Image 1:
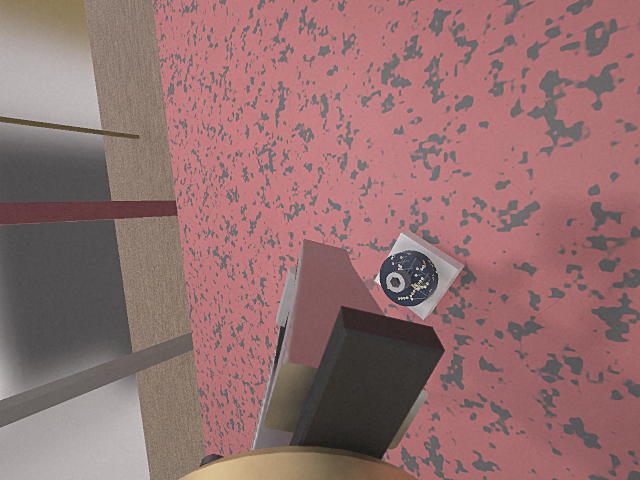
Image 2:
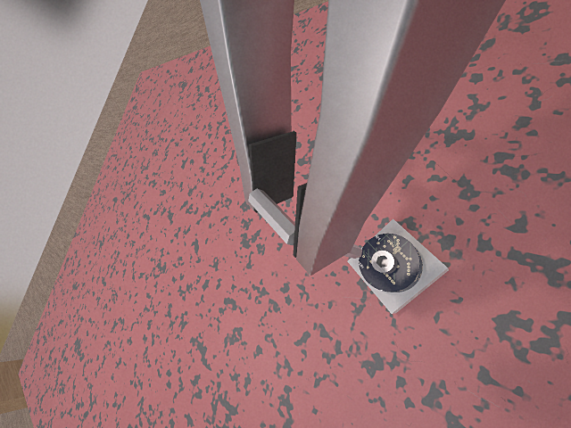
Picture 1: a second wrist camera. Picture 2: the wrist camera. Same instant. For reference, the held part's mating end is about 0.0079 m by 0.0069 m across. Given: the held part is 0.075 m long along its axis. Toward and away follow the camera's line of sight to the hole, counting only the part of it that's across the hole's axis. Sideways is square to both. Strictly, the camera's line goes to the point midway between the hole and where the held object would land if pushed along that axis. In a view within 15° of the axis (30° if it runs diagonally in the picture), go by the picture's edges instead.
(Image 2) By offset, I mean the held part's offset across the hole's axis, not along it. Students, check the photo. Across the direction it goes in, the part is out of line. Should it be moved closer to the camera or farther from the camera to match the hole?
Closer
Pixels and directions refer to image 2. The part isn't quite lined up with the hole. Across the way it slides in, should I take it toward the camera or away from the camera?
toward
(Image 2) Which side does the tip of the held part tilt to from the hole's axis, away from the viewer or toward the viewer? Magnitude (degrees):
0°
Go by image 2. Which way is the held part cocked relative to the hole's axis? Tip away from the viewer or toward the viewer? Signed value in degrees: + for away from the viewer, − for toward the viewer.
0
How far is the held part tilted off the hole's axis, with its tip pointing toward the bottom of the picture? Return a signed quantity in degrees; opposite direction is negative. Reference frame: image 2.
-3
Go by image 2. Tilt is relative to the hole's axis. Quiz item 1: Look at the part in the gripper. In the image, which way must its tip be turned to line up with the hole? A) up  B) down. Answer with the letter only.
B
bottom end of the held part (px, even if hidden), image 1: (370, 283)
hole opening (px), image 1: (395, 282)
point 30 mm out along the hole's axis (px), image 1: (374, 292)
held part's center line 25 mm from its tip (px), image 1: (345, 292)
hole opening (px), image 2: (382, 261)
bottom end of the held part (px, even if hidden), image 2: (356, 252)
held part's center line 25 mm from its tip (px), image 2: (339, 246)
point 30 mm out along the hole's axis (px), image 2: (369, 255)
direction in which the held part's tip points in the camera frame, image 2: [0.57, 0.23, 0.79]
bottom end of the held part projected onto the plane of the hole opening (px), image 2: (372, 259)
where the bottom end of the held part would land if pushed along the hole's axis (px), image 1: (394, 273)
